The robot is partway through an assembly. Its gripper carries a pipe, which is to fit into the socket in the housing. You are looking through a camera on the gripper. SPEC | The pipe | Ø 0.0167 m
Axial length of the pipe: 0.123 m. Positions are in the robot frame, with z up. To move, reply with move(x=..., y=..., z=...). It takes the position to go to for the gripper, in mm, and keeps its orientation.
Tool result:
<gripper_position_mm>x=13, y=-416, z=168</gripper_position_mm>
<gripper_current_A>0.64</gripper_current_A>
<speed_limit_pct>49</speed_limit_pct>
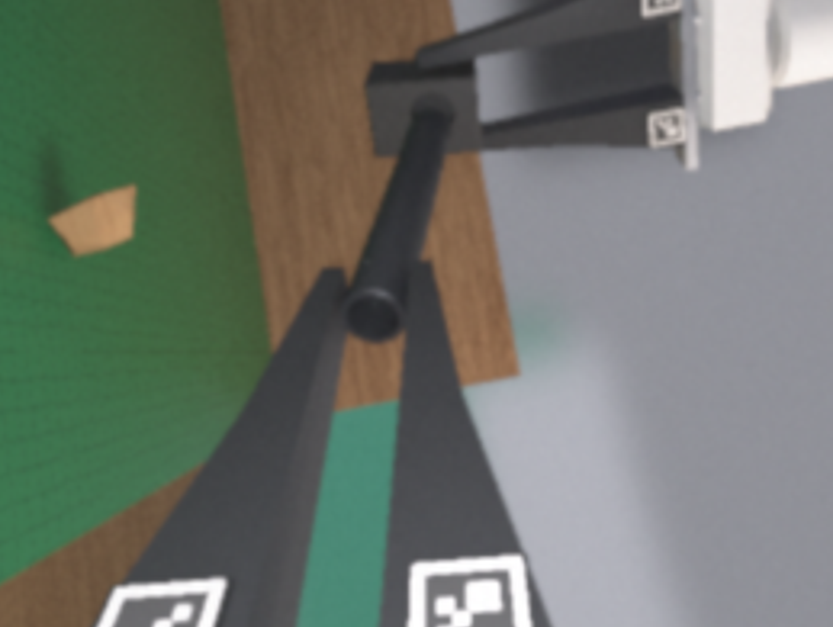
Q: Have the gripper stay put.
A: move(x=13, y=-416, z=168)
